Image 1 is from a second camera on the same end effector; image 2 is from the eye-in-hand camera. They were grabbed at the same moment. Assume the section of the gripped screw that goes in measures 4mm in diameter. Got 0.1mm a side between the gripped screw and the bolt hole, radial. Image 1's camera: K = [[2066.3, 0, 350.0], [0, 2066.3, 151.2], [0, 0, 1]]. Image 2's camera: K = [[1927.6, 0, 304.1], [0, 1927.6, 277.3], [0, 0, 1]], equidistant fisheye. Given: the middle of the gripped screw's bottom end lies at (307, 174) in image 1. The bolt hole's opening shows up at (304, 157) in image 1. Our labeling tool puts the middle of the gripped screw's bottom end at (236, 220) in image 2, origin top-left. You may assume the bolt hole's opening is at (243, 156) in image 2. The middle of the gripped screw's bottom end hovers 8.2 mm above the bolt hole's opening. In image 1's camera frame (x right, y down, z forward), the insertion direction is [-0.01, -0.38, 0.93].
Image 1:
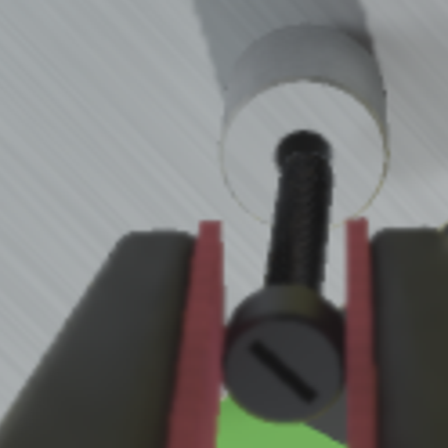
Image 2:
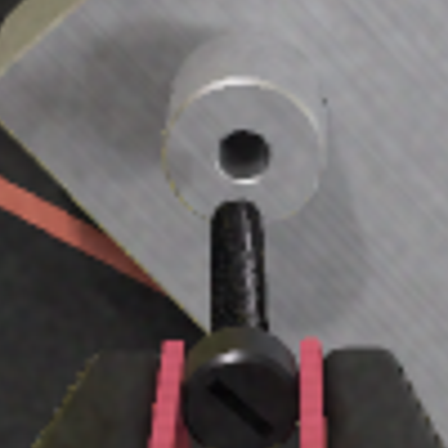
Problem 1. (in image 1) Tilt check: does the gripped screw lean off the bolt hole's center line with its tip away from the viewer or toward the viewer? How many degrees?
0°

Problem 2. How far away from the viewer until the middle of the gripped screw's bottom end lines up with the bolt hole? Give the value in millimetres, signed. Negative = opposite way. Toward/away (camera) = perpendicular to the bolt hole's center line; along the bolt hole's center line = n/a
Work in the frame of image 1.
2.0

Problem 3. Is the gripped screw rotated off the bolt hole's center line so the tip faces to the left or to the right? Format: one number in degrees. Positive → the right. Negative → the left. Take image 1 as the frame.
2
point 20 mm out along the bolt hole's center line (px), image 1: (300, 270)
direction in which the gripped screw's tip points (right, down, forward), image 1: [0.03, -0.38, 0.92]
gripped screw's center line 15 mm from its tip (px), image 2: (238, 306)
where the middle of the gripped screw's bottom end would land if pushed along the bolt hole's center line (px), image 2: (239, 179)
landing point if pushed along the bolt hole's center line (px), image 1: (308, 132)
